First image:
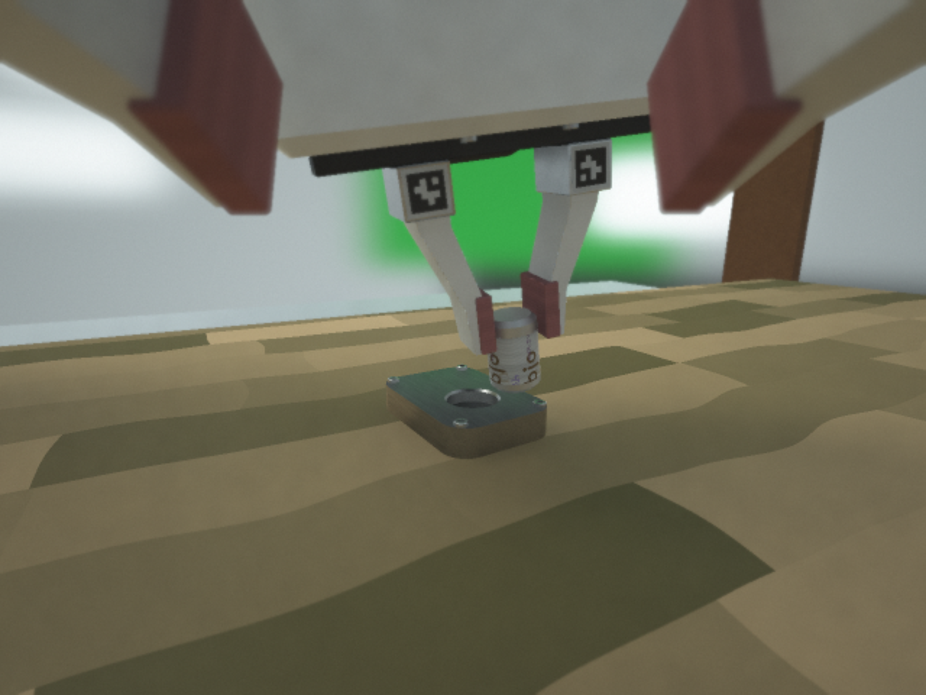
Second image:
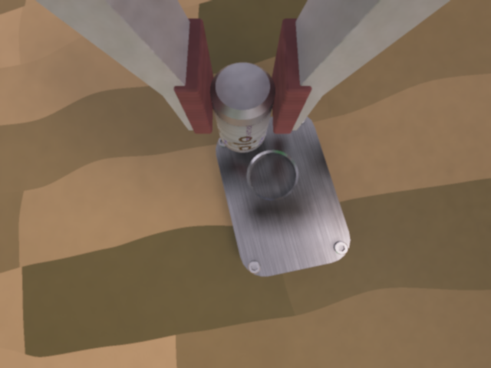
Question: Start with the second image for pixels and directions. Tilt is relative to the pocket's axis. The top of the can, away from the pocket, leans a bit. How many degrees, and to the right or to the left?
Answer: 10° to the right

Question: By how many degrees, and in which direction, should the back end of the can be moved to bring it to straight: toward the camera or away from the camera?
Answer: 3°, toward the camera

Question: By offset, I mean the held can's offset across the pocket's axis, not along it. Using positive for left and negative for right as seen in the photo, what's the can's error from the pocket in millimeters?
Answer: +7 mm

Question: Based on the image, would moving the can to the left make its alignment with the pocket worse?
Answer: Yes

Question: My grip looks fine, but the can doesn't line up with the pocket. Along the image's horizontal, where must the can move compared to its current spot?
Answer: To the right of it.

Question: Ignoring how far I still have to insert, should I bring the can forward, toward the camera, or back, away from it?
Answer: I should bring it forward.

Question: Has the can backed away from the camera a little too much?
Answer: Yes

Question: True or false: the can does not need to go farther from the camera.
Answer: True
